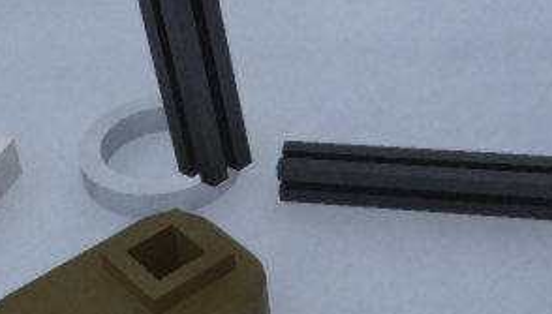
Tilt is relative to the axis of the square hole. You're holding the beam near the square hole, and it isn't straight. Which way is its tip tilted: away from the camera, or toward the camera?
toward
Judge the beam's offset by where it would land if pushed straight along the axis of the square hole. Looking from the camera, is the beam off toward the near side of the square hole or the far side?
Far side
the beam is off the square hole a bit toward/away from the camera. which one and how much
away, 7.9 mm
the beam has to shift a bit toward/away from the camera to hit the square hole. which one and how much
toward, 7.9 mm
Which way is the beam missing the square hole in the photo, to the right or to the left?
It's missing it to the right.
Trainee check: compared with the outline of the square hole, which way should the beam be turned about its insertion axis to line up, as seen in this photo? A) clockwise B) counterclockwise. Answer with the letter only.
A
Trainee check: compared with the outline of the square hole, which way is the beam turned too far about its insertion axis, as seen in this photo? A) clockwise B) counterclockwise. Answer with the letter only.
B
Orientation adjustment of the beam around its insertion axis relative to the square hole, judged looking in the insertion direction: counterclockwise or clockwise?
clockwise
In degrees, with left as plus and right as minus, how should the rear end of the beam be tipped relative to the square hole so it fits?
-4°
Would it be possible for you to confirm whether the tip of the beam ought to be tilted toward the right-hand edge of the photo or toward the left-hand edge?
It ought to be tilted toward the left-hand edge.
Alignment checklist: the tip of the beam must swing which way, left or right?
left
